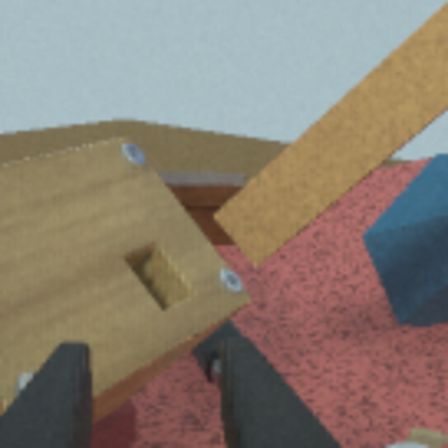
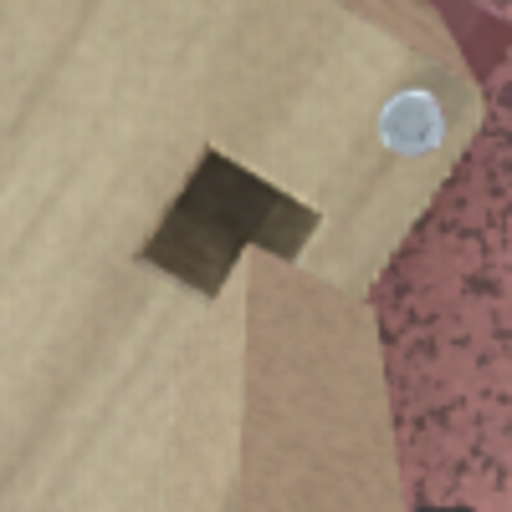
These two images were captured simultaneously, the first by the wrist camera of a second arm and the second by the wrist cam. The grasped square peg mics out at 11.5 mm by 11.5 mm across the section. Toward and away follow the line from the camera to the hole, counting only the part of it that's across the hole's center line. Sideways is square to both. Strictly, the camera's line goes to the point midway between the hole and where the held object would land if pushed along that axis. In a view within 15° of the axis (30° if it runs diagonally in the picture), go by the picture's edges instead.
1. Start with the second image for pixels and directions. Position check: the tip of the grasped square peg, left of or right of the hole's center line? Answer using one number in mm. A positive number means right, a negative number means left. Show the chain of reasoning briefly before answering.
Tip at [277, 334], hole at [232, 238]
Gap along the axis ≈ 20.0 mm
Pushed straight in, it lands at [273, 265]
Its miss has a component of 40.1 px right
Scale that way ≈ 11.28 px/mm
Offset = 40.1 / 11.28 = 3.6 mm
Answer: 3.6

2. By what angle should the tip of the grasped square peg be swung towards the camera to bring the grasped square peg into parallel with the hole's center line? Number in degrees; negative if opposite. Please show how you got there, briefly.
If it were straight, the grasped square peg would be seen about 18° from end-on
It's seen about 19° from end-on
Its tail end leans 19 - 18 = 1° farther from the camera, so its tip points closer to the camera
Answer: -1

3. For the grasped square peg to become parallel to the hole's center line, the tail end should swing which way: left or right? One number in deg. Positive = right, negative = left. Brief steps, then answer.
Tip at [277, 334]
30 mm back along its center line: [278, 477]
If it were straight, that would be at [286, 471]
The difference has a component of 8.2 px left
At about 14.94 px/mm, that's 8.2 / 14.94 = 0.5 mm
Its tail end leans asin(0.5 / 30) = 1° that way, so its tip points right
Answer: 1

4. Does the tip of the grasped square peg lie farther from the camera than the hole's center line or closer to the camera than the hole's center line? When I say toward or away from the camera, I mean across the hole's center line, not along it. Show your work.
The second image: tip at [277, 334], hole at [232, 238]
The first image: tip at [247, 232], hole at [160, 275]
Let g be the gap along the axis, d the offset away from the second image's camera, and s the offset to the right in the second image
s ≈ 3.6 mm
In the second image it looks 7.8 mm out along the axis: 0.27 g + 0.96 d - 0.03 s = 7.8
In the first image it looks 16.4 mm out along the axis: 0.84 g - 0.49 d + 0.23 s = 16.4
Solving: g = 20.1 mm, d = 2.6 mm
Answer: farther

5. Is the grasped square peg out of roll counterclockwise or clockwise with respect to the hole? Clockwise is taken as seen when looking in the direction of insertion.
counterclockwise
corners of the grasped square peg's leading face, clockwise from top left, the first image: [212, 215], [240, 199], [280, 248], [255, 267]
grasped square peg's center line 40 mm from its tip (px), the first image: [422, 80]
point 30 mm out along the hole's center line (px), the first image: [272, 177]
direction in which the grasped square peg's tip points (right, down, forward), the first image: [-0.61, 0.56, 0.56]
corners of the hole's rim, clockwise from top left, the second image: [210, 148], [324, 217], [253, 325], [139, 258]
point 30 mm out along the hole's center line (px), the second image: [231, 343]
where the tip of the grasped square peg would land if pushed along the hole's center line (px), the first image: [174, 294]
